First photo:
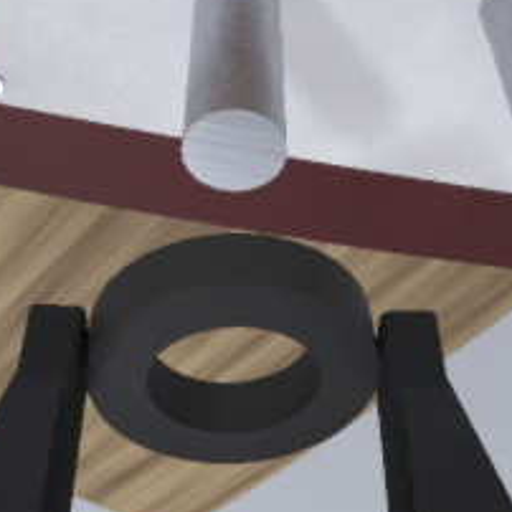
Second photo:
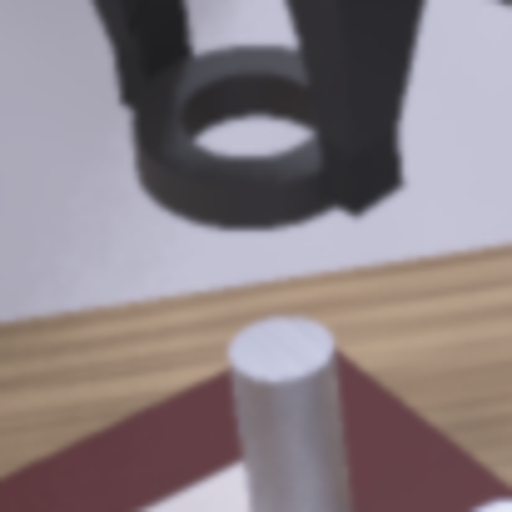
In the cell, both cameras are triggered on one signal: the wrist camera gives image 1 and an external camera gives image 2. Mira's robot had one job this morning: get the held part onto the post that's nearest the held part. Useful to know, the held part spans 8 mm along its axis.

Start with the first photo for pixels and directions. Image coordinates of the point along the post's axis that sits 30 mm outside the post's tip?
x=231, y=308

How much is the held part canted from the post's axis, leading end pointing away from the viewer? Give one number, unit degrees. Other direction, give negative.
0

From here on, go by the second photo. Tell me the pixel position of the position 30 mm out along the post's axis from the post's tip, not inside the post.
x=260, y=177

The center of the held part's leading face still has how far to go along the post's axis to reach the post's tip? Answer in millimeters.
33.2 mm

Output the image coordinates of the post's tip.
x=281, y=349

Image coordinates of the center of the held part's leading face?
x=255, y=160

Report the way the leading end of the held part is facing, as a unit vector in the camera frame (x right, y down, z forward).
[-0.05, 0.76, 0.65]

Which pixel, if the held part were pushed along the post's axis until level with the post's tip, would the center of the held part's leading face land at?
x=278, y=350

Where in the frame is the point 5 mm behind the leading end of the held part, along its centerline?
x=253, y=131

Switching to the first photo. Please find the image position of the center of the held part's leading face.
x=230, y=331

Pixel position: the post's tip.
x=234, y=151

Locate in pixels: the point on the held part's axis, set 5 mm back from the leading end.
x=232, y=363

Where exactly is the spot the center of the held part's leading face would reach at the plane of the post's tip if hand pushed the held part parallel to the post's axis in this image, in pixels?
x=234, y=154

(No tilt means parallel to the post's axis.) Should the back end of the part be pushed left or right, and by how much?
Left, 3°

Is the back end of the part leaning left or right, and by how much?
Right, 3°

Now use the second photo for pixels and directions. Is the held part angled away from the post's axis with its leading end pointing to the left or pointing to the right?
Left
